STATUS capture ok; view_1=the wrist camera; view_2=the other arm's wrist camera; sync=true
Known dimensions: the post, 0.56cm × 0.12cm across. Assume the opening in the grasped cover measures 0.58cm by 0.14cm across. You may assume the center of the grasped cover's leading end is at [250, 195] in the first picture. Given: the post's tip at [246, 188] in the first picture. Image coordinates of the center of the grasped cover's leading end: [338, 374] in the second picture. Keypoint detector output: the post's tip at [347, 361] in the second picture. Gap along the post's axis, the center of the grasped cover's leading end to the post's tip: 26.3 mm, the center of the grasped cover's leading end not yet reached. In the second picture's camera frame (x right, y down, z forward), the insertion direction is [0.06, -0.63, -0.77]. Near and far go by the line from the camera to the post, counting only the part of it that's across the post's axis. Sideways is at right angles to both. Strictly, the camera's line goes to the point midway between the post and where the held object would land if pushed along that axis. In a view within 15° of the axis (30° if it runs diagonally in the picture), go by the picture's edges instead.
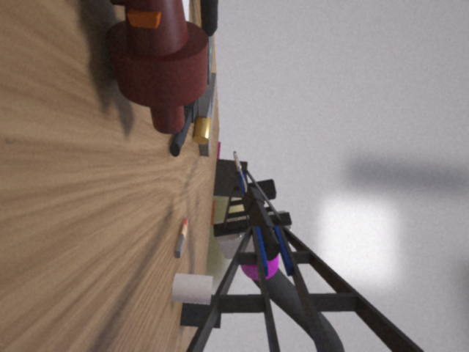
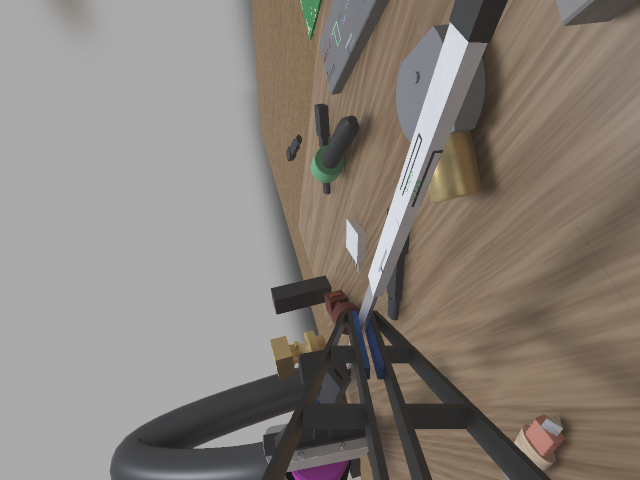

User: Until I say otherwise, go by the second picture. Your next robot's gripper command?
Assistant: Roll the grasped cover 33° counterclockwise, as seen from its tail end. Move the grasped cover 2.0 mm right and 3.9 mm towards the camera. Then guide it straight on.

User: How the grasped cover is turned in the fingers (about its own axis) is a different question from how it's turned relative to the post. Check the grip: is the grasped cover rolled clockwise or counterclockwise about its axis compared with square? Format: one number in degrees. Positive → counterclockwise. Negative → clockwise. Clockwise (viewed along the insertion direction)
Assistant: -29
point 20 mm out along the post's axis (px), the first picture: [249, 198]
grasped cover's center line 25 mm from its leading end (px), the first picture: [256, 210]
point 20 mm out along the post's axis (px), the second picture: [341, 378]
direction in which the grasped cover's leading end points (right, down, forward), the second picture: [0.08, -0.62, -0.78]
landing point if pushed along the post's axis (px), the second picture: [345, 351]
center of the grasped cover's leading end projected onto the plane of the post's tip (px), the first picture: [245, 183]
